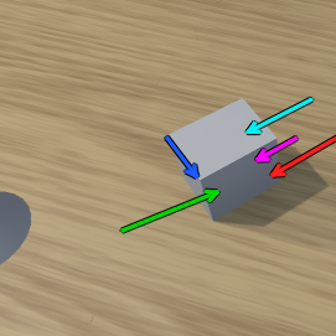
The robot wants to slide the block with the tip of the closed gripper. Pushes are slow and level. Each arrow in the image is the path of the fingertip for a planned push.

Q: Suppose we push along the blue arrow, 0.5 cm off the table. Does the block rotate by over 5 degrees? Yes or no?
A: Yes
